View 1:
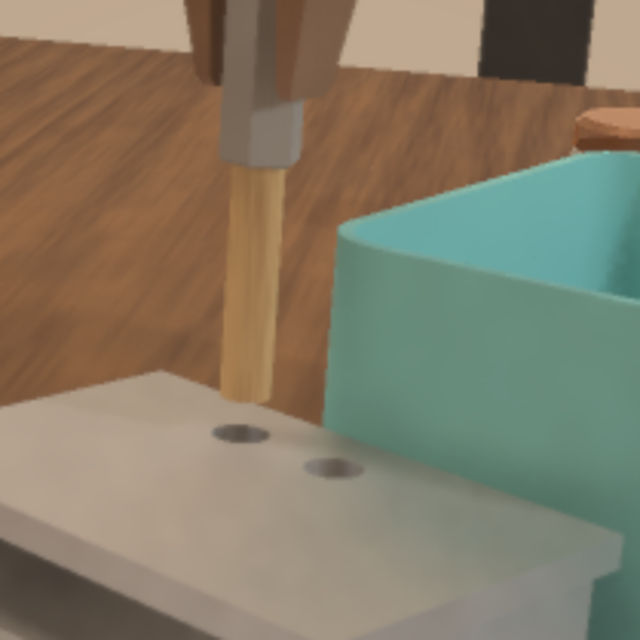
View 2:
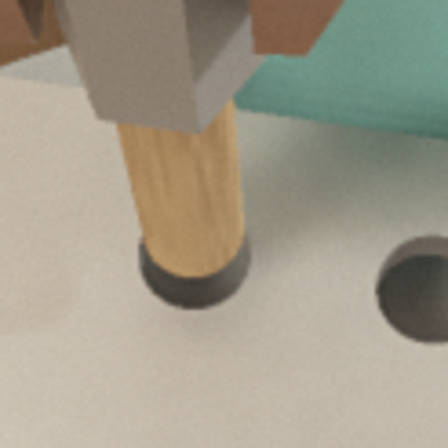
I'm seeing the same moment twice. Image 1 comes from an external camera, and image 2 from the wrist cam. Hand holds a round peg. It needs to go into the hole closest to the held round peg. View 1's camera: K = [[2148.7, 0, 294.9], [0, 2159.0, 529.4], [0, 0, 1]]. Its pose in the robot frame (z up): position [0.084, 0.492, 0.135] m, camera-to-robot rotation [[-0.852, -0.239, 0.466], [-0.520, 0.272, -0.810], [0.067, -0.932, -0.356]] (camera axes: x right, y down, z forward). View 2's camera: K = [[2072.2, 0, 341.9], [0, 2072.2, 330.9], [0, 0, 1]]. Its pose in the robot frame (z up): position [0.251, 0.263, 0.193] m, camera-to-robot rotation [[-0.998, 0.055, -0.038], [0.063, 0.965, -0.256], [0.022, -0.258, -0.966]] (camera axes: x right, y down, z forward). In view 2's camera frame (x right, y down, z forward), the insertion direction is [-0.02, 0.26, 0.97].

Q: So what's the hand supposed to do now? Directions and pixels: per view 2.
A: It's lined up and straight, so slide it straight in.
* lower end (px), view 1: (245, 395)
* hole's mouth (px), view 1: (240, 434)
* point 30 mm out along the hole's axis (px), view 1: (251, 251)
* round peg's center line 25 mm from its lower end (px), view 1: (254, 242)
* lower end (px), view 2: (193, 228)
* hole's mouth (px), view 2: (194, 255)
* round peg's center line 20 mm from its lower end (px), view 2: (179, 143)
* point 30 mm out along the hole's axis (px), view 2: (174, 130)
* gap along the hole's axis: 6.4 mm
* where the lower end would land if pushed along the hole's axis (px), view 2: (196, 251)
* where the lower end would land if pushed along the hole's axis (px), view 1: (243, 433)
